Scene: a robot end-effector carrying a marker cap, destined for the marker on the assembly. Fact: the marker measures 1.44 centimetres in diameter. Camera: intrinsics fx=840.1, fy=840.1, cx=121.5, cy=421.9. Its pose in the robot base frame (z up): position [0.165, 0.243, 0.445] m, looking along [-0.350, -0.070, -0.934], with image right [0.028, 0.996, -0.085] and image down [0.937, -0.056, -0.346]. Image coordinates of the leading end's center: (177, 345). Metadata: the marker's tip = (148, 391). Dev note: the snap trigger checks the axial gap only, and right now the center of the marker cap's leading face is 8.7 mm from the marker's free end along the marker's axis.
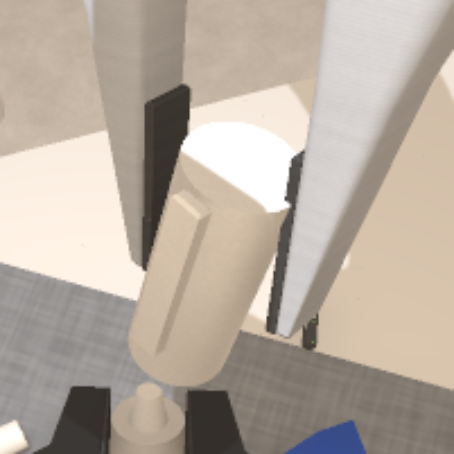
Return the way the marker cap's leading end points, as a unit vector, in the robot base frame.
[0.19, -0.25, -0.95]

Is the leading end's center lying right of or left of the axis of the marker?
Right

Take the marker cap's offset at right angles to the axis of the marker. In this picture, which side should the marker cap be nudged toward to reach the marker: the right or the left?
It should be nudged toward the left.

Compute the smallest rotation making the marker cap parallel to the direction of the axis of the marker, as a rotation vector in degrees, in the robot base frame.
[8, -13, 5]

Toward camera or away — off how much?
1.9 mm away from the camera.

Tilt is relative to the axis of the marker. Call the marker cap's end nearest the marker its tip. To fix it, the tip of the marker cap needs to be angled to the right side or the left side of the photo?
It needs to be angled to the right side.

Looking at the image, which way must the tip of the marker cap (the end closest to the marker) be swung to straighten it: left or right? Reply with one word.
right

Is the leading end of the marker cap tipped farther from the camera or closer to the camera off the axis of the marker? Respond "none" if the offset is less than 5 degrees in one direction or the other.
Farther

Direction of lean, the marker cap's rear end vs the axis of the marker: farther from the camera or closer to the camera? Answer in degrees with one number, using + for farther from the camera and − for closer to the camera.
-13

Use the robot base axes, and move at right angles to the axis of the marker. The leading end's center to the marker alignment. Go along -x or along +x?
+x

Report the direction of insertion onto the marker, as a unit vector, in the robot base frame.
[0.42, -0.09, -0.90]
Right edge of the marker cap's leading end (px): (225, 353)
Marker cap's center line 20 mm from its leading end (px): (207, 264)
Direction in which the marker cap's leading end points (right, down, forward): [-0.16, 0.52, 0.84]
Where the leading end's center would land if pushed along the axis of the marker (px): (174, 384)
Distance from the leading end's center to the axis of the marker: 4.8 mm
